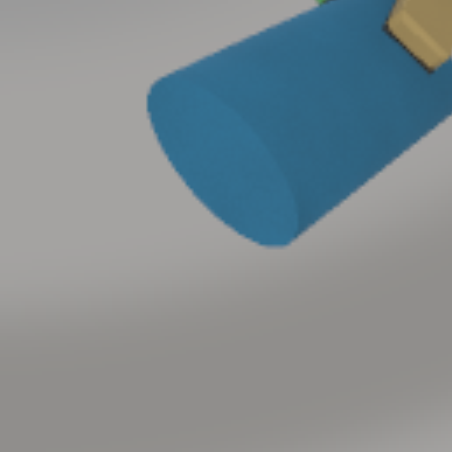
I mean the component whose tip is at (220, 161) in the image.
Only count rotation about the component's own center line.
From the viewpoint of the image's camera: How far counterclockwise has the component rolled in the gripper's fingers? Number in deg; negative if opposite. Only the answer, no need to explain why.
4.1
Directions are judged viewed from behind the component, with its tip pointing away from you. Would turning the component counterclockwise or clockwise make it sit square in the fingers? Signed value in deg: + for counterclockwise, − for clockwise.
4.1
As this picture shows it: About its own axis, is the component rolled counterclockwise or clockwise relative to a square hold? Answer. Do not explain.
counterclockwise
